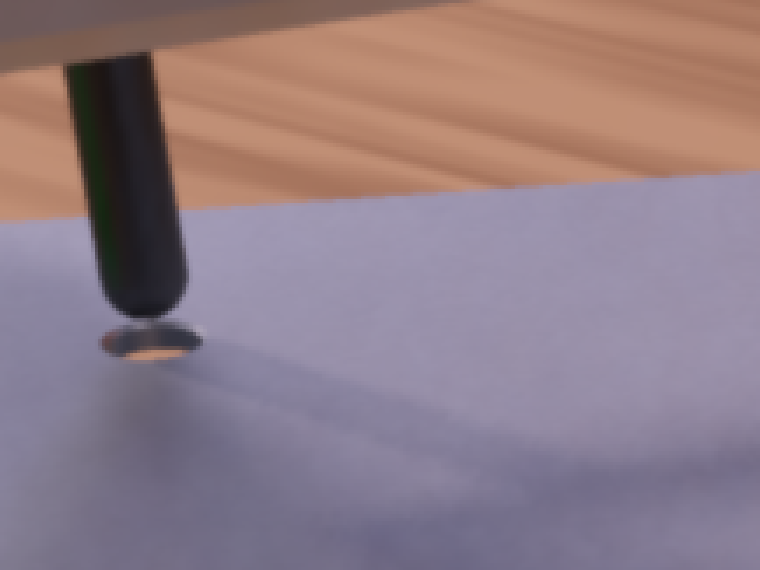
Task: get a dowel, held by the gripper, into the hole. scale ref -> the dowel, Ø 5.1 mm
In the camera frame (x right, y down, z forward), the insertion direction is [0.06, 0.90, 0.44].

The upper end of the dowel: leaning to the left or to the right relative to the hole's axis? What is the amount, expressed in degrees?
Left, 5 deg

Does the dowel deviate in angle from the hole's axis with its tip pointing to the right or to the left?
Right
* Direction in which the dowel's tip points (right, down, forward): [0.15, 0.95, 0.28]

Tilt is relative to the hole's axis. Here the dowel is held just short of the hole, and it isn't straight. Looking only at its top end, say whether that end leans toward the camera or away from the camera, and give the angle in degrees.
Away from the camera, 10°

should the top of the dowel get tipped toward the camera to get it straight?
yes
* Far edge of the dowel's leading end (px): (151, 314)
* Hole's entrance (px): (153, 339)
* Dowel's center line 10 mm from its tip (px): (121, 143)
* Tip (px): (151, 318)
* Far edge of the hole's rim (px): (152, 322)
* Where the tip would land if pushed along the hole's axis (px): (153, 340)
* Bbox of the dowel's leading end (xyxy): [131, 313, 171, 323]
